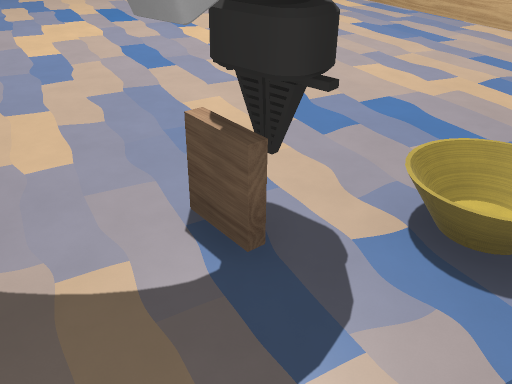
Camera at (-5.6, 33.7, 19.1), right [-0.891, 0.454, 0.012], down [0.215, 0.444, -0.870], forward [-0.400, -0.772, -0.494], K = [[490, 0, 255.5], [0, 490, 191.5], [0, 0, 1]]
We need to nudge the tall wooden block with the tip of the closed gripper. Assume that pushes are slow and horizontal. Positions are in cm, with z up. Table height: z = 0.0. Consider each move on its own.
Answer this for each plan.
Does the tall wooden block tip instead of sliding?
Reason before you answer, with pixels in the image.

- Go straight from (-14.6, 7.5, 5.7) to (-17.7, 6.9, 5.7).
Center of mass: (224, 177)
Path: (190, 162) to (232, 149)
The push is 5.7 cm up, and the edge of the base is 0.7 cm past the center of mass.
Tipping takes table friction over about 0.1, and most tables have more.
Answer: Yes

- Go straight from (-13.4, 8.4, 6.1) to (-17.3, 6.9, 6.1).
Center of mass: (224, 177)
Path: (177, 165) to (227, 144)
The push is 6.1 cm up, and the edge of the base is 0.8 cm past the center of mass.
Tipping takes table friction over about 0.1, and most tables have more.
Answer: Yes

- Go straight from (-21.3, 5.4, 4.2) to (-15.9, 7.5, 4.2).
Center of mass: (224, 177)
Path: (268, 150) to (211, 178)
The push is 4.2 cm up, and the edge of the base is 0.8 cm past the center of mass.
Tipping takes table friction over about 0.2, and most tables have more.
Answer: Yes
